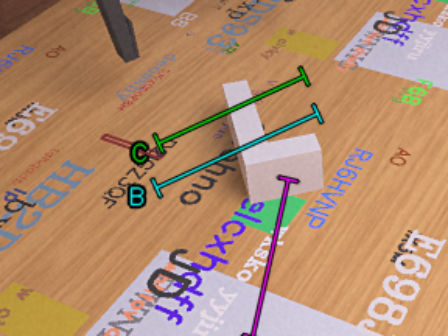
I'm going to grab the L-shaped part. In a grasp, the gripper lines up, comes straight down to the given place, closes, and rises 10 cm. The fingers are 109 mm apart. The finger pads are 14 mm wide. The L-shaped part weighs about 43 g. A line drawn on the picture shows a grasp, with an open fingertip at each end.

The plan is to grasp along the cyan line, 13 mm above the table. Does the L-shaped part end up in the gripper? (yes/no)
yes
